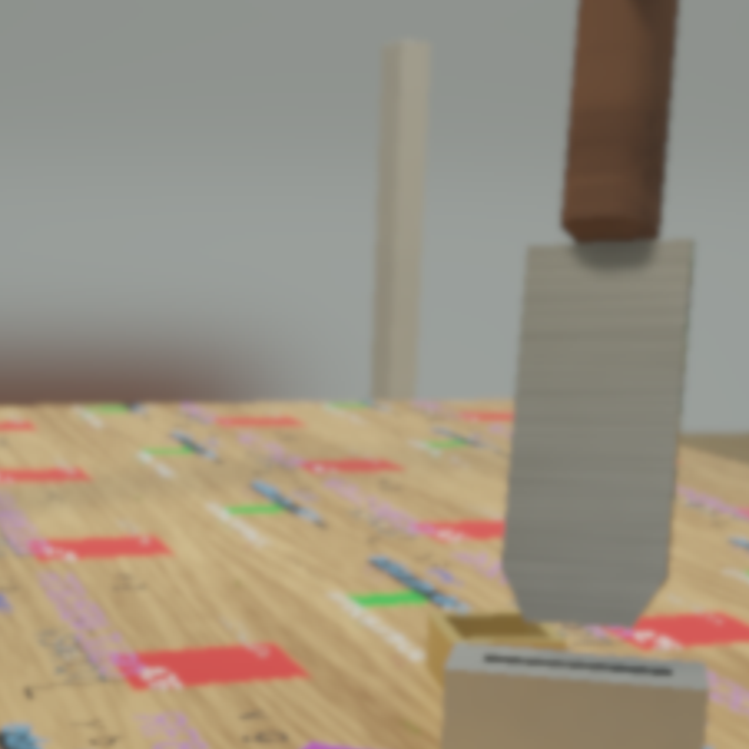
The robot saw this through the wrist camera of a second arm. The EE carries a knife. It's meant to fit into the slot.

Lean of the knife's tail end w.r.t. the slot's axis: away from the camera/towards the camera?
away
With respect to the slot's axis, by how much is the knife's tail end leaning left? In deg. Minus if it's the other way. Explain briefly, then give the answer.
Lower end at [578, 625]
50 mm back along its center line: [604, 304]
If it were straight, that would be at [599, 296]
The difference has a component of 5.1 px right
At about 6.69 px/mm, that's 5.1 / 6.69 = 0.8 mm
Its tail end leans asin(0.8 / 50) = 1° that way, so its lower end points left
So: -1
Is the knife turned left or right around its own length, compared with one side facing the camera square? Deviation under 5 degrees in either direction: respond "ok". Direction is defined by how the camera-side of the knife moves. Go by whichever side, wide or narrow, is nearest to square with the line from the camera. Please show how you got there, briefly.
Across its lower end, its midline runs from [526, 621] to [632, 629]
Square to the camera, that would run from [522, 620] to [634, 630]
So it's rolled about 20° left
So: left
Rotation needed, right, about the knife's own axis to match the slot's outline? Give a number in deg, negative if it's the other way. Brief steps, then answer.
Across its lower end, its midline runs from [526, 621] to [632, 629]
Matched to the slot, that would run from [522, 620] to [634, 630]
So it's rolled about 19° left
So: 19
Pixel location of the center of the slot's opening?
[577, 665]
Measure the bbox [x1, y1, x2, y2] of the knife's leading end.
[525, 621, 633, 629]
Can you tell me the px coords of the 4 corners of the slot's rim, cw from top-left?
[484, 654], [672, 669], [673, 676], [481, 661]
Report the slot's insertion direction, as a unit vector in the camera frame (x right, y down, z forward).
[-0.03, 0.97, 0.23]
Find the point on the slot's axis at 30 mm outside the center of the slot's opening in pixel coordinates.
[589, 473]
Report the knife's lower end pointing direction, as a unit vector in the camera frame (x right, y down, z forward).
[-0.09, 0.99, -0.05]
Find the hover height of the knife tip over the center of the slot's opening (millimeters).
6.3
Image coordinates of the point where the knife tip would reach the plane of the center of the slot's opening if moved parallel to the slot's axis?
[575, 665]
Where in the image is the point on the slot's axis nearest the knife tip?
[579, 625]
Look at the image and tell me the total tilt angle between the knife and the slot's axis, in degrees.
16
